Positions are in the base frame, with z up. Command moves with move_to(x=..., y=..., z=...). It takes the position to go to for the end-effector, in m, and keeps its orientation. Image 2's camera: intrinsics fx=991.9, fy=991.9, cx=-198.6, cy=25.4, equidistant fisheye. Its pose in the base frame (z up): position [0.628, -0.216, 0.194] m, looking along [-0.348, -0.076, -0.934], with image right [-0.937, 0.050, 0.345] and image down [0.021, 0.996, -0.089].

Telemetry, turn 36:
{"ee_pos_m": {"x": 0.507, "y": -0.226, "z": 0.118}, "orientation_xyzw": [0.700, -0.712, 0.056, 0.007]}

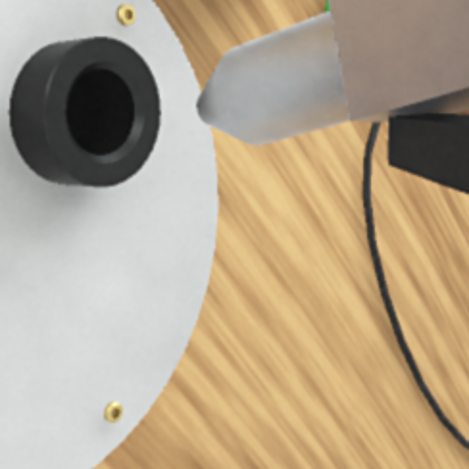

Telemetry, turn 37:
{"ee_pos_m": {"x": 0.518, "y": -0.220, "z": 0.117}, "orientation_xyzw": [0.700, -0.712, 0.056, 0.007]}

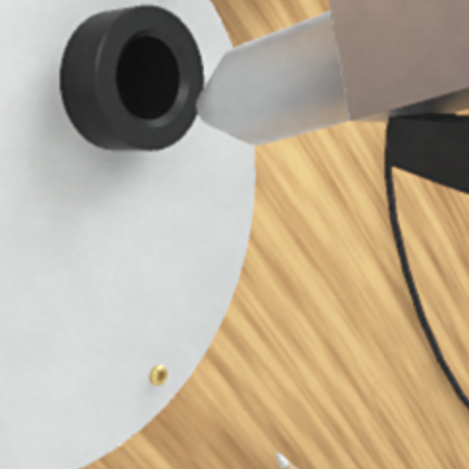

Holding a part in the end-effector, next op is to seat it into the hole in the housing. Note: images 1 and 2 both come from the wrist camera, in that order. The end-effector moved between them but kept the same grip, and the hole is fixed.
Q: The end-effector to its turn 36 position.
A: move_to(x=0.507, y=-0.226, z=0.118)
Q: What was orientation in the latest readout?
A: [0.700, -0.712, 0.056, 0.007]
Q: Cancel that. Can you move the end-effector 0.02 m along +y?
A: move_to(x=0.518, y=-0.200, z=0.117)
